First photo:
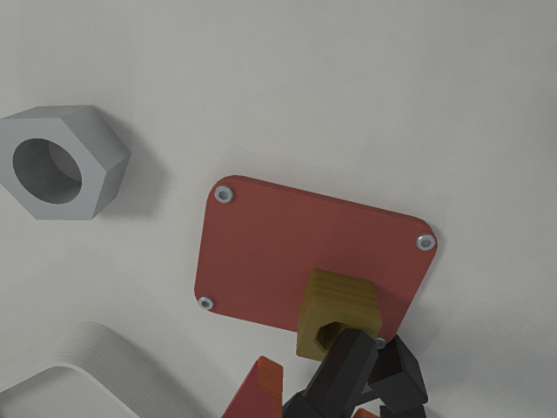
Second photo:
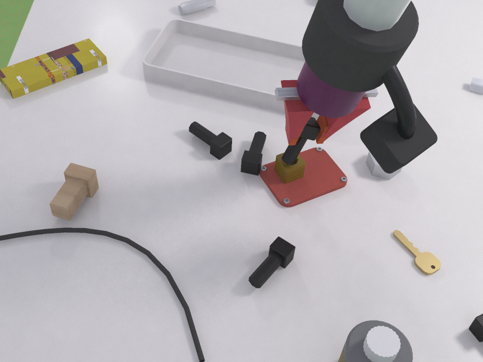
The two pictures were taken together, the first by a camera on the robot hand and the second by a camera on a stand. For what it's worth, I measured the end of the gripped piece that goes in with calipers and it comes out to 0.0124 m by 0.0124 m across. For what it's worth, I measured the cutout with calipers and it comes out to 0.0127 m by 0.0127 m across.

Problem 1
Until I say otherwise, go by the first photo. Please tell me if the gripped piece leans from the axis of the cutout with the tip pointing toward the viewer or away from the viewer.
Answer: Away

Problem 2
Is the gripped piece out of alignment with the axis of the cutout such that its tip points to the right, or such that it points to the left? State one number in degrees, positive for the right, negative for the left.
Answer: 24

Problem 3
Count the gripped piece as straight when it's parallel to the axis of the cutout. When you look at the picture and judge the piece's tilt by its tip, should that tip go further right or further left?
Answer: The tip should go further left.

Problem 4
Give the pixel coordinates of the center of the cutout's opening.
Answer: (337, 339)

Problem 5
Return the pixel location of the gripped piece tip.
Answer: (357, 345)

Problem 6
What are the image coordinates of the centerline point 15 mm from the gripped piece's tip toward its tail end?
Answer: (339, 379)

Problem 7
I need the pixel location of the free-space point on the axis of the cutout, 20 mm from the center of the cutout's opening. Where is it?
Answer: (340, 394)

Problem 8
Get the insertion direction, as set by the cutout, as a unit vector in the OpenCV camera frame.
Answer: [0.09, -0.45, 0.89]

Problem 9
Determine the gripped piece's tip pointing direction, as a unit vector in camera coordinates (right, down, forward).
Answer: [0.50, -0.35, 0.79]

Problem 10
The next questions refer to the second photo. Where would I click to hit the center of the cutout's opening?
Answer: (290, 159)

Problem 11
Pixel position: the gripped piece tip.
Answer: (287, 160)

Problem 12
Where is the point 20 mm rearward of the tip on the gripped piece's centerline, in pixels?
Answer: (296, 144)

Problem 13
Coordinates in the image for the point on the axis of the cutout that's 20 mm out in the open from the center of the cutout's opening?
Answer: (293, 145)

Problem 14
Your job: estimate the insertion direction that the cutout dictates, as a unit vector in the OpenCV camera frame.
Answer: [-0.05, 0.67, 0.74]

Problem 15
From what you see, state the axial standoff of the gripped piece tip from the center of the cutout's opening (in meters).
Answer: 0.0029

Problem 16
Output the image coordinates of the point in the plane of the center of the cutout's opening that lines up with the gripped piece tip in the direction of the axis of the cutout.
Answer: (287, 162)

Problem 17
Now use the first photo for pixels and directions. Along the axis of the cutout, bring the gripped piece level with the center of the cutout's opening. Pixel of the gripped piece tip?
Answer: (356, 338)

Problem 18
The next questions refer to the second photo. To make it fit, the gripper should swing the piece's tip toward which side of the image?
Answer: Right

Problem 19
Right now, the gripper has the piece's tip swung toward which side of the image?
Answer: Left
